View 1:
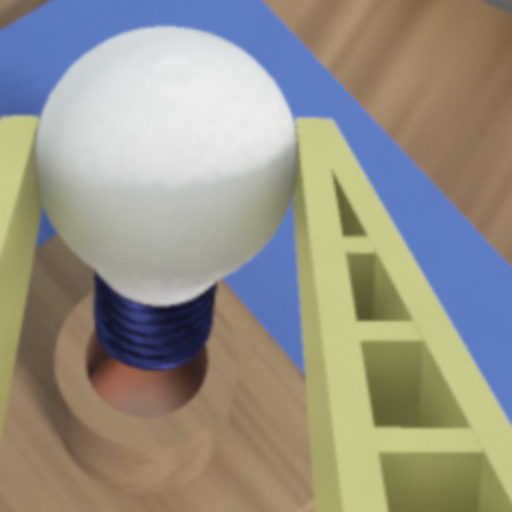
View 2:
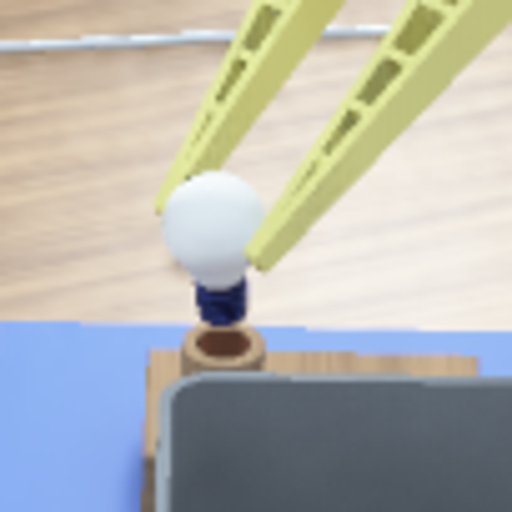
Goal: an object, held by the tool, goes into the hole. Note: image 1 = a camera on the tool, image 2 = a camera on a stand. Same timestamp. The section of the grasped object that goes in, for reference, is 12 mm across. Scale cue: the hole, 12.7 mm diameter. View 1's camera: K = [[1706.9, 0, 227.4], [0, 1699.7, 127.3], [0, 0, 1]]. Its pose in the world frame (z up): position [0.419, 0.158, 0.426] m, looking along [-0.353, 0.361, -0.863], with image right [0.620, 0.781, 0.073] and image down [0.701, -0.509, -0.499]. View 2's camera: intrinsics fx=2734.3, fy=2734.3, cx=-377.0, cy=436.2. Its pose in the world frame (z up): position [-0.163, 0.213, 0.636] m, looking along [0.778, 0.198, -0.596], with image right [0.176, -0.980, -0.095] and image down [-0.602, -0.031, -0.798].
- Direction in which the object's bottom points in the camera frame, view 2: [0.23, 0.71, 0.66]
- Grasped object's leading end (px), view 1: (152, 322)
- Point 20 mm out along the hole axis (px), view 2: (226, 271)
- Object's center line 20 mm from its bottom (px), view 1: (163, 199)
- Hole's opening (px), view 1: (146, 359)
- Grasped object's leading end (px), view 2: (223, 310)
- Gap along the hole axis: 9.1 mm
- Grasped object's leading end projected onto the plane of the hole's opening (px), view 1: (149, 357)

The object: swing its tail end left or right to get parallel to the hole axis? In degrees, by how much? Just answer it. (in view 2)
6° right

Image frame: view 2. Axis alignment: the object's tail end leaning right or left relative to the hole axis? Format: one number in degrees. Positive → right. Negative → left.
-6
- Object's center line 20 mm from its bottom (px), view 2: (216, 244)
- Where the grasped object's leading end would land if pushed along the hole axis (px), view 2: (222, 343)
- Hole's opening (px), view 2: (223, 343)

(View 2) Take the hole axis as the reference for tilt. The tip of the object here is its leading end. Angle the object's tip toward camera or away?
toward

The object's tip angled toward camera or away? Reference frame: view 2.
away
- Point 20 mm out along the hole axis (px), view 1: (153, 277)

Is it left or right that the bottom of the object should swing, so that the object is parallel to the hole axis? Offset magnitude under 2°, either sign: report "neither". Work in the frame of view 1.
neither

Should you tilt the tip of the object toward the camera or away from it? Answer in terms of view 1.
away

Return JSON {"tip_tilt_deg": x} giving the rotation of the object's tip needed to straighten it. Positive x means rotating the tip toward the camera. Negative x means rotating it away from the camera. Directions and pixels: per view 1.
{"tip_tilt_deg": -10}
